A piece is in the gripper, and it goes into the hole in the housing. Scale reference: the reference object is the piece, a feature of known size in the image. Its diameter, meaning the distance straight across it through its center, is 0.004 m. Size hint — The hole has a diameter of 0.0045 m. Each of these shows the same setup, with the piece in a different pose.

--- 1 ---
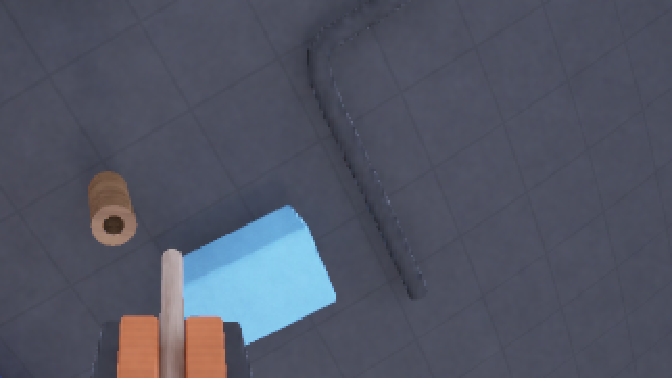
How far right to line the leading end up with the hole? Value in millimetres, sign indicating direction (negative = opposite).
-10.2
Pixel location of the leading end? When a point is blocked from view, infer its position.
(172, 257)
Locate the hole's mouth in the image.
(113, 225)
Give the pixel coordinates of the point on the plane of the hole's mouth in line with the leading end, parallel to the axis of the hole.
(159, 219)
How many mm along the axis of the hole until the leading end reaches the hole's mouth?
19.0 mm

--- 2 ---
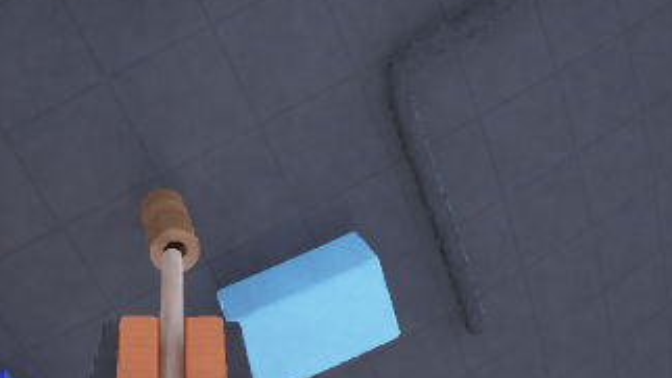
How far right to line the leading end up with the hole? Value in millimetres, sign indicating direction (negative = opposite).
+0.9
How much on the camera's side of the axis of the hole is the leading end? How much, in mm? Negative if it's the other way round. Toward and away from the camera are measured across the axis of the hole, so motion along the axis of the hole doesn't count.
-1.0
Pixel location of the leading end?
(172, 257)
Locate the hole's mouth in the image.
(174, 251)
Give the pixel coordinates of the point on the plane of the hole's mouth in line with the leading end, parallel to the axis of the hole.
(171, 256)
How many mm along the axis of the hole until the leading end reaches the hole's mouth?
0.4 mm

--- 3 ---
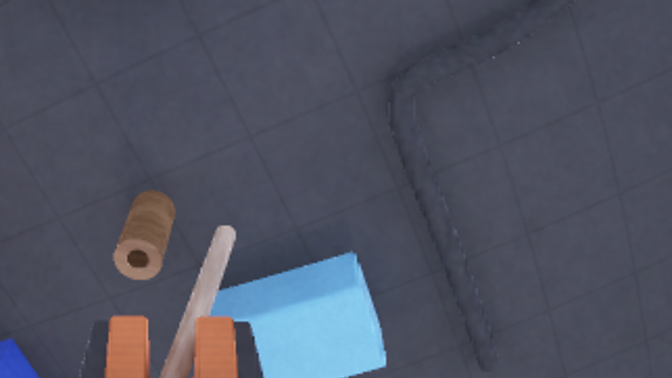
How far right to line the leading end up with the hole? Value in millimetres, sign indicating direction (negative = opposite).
-15.9
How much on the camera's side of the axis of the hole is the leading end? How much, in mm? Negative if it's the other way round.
+11.9
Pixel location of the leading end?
(225, 233)
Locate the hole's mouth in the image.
(137, 259)
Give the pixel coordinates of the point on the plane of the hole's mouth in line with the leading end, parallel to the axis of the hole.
(226, 227)
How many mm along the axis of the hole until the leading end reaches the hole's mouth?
2.3 mm

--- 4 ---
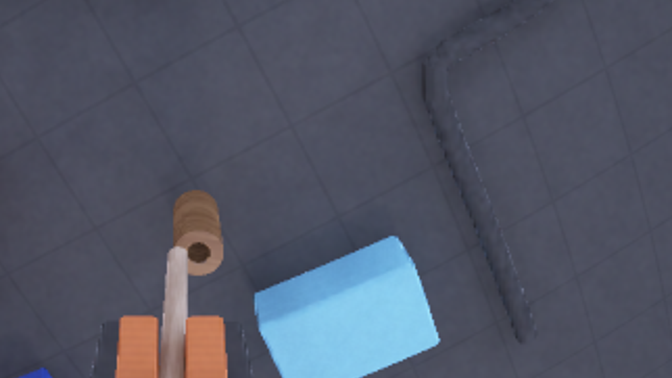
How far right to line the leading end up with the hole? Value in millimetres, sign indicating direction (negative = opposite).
+4.1
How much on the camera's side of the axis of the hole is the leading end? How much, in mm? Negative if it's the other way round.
-0.3
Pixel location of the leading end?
(178, 255)
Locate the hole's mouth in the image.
(198, 253)
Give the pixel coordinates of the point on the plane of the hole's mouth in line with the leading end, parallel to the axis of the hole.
(178, 255)
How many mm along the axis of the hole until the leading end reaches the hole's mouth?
0.2 mm

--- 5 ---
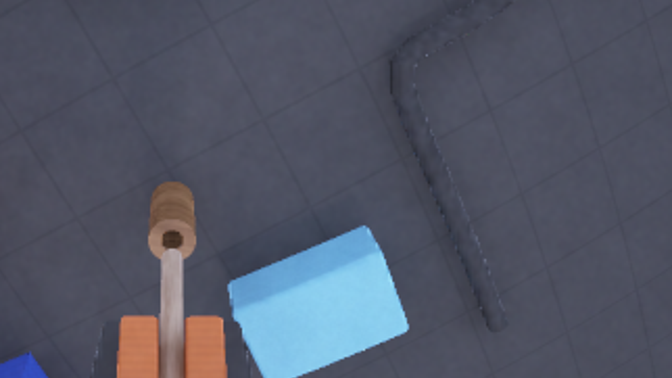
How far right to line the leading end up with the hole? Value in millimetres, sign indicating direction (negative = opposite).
0.0
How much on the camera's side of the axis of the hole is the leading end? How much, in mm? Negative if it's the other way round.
0.0
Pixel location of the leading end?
(172, 257)
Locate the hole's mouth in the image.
(172, 240)
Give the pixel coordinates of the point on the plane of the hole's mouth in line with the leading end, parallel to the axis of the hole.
(172, 240)
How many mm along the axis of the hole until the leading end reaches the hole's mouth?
7.9 mm

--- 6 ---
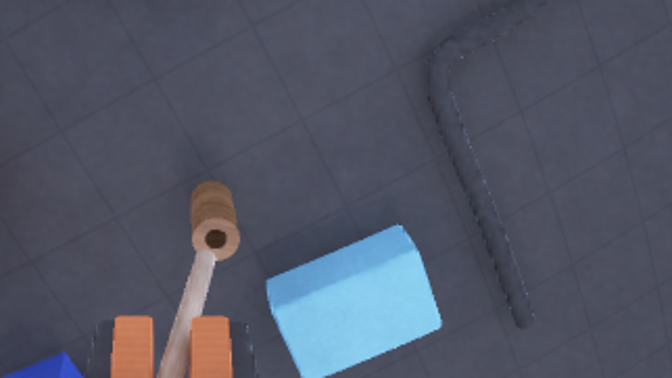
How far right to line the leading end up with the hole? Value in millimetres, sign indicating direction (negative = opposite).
+2.5
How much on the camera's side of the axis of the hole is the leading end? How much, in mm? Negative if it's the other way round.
+0.8
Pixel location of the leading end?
(205, 258)
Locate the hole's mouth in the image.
(216, 239)
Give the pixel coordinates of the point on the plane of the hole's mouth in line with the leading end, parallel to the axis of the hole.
(203, 237)
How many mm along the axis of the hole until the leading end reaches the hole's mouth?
9.8 mm

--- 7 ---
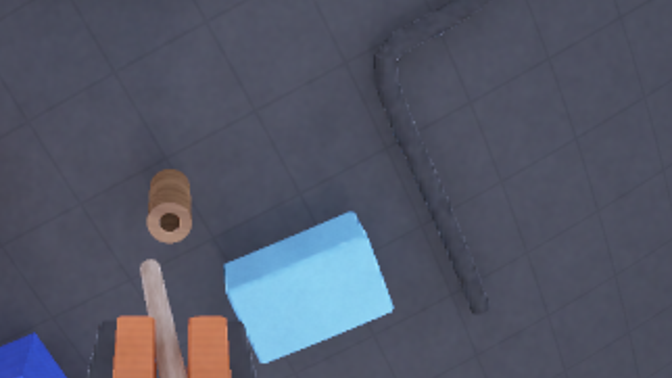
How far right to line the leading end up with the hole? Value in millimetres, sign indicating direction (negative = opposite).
+3.7
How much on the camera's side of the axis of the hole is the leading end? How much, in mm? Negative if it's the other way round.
-1.4
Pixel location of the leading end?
(150, 268)
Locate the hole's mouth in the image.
(169, 222)
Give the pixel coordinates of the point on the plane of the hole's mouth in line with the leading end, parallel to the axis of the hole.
(152, 227)
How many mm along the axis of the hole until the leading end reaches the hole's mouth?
19.6 mm

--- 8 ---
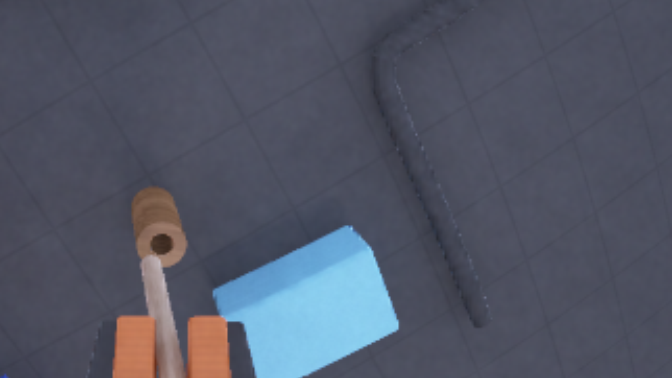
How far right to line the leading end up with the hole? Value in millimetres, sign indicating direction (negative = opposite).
+2.9
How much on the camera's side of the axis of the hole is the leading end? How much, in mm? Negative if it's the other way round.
-3.0
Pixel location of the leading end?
(150, 264)
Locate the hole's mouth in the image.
(161, 245)
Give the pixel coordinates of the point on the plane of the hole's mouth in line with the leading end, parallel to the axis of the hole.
(150, 261)
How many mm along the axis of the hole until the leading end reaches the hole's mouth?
1.5 mm
